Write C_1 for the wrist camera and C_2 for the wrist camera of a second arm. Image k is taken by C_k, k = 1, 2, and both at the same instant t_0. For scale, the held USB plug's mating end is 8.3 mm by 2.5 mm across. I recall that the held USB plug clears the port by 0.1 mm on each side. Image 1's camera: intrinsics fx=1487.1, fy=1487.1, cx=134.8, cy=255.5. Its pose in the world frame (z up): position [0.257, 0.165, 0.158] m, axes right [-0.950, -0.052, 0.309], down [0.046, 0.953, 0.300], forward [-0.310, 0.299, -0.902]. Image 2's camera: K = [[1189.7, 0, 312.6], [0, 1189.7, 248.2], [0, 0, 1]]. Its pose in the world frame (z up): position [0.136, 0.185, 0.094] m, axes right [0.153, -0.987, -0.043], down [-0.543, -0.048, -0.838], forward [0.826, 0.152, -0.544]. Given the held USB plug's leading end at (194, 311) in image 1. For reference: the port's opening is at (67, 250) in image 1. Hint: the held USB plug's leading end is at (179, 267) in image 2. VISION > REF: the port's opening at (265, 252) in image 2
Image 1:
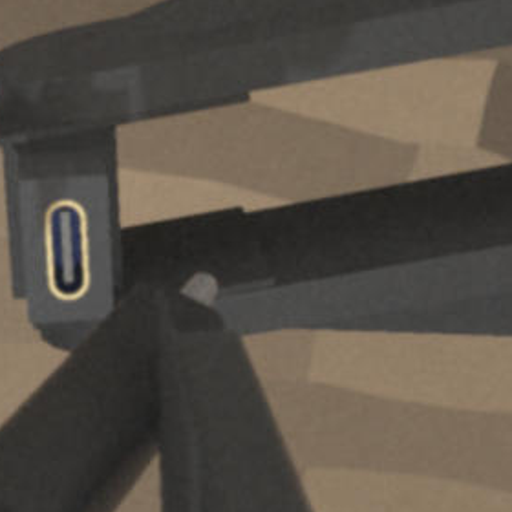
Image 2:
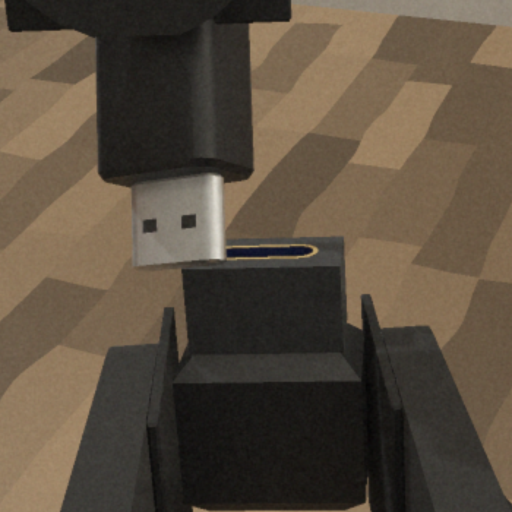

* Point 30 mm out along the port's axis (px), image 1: (82, 395)
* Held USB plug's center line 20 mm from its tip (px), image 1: (109, 412)
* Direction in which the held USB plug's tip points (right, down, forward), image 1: [0.36, -0.36, 0.86]
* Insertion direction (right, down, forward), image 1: [-0.08, -0.34, 0.94]
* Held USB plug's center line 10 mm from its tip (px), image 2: (175, 142)
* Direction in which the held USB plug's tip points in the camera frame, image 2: [0.04, 0.99, -0.11]
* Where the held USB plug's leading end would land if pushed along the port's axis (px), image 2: (182, 299)
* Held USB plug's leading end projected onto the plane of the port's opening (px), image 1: (190, 300)
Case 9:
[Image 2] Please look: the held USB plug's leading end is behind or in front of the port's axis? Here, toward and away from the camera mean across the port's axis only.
In front
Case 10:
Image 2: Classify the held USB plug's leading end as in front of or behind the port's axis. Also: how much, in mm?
9.9 mm in front
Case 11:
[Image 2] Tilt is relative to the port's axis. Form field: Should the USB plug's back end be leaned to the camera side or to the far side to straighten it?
The back end should be leaned 26° to the camera side.
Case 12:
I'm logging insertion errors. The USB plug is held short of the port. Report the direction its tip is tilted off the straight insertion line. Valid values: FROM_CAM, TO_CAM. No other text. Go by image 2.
TO_CAM
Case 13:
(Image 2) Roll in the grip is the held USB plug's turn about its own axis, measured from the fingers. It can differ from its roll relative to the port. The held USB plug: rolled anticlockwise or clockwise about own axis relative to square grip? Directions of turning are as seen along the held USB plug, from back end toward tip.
Clockwise
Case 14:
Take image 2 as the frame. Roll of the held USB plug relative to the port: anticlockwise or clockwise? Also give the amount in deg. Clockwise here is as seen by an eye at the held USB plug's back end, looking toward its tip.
22° clockwise
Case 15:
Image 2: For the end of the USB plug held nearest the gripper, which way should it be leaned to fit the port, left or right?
left
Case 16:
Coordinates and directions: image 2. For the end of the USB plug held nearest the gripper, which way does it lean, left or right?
right
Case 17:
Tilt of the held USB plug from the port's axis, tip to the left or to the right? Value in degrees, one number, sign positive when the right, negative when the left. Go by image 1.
26
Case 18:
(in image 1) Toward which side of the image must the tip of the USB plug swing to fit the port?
Left
